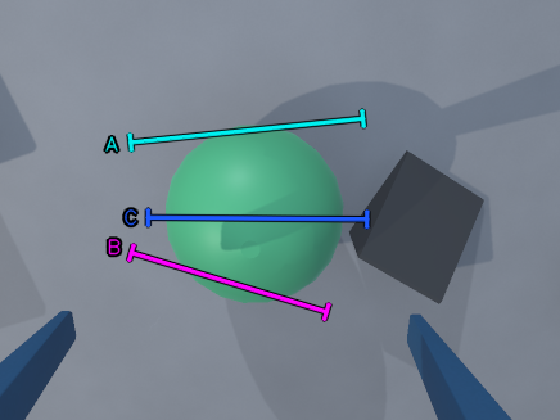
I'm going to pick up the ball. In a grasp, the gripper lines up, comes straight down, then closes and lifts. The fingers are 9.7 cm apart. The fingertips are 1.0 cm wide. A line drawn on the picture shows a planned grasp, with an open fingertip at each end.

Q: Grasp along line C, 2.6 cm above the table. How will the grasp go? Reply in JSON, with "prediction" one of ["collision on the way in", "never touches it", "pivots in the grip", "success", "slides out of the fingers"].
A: {"prediction": "success"}
